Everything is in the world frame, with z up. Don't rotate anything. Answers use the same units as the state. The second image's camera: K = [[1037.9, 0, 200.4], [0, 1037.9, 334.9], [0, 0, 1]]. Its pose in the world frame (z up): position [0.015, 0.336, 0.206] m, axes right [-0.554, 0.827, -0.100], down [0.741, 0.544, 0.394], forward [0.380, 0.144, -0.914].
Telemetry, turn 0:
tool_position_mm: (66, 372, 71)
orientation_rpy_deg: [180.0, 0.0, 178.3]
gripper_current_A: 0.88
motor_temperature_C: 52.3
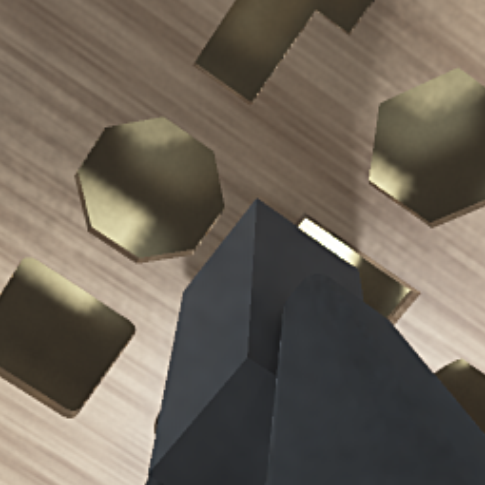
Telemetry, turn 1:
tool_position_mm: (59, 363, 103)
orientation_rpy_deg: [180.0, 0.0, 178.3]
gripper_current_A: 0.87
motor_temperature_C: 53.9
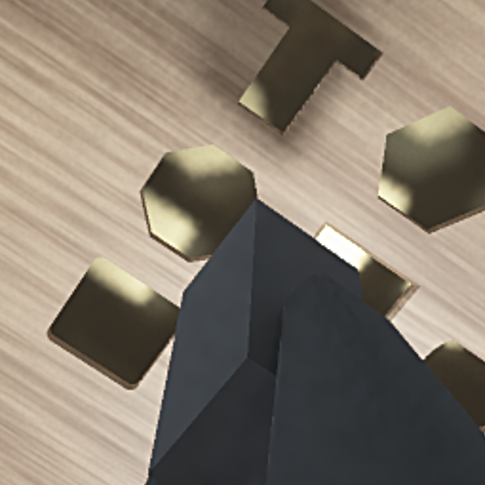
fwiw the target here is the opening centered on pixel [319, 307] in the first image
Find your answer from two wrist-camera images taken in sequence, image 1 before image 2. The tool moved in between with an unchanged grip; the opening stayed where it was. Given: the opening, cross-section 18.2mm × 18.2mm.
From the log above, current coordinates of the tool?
(59, 363, 103)
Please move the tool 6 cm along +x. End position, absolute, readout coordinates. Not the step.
(119, 363, 103)
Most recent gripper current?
0.87 A
